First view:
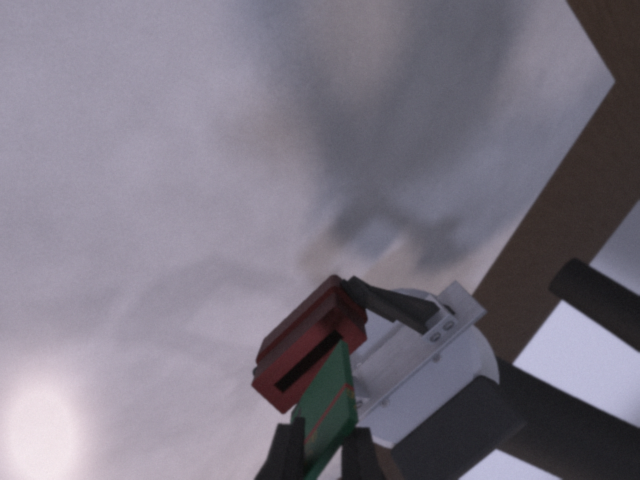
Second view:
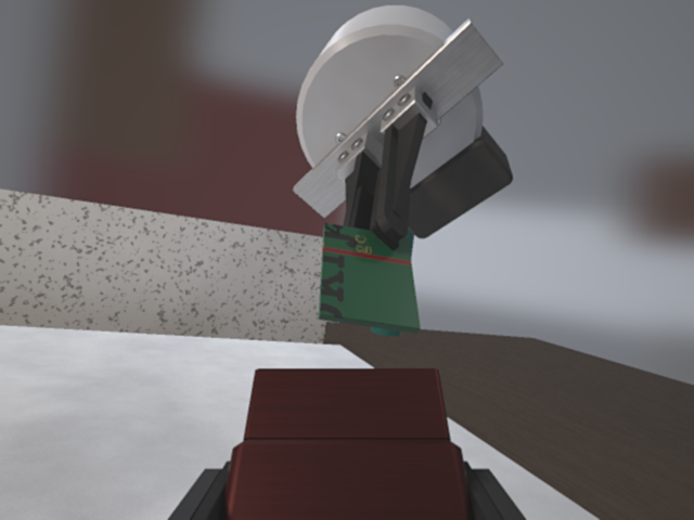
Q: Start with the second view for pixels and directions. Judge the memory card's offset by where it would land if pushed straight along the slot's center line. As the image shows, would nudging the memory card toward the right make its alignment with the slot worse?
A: Yes
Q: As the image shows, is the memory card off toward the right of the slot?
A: Yes
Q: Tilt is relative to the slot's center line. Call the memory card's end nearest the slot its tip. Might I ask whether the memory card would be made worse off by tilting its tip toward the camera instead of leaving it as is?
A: No
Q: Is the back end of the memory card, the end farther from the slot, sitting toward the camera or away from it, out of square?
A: Toward the camera
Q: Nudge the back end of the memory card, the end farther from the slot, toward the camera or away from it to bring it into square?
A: Away from it
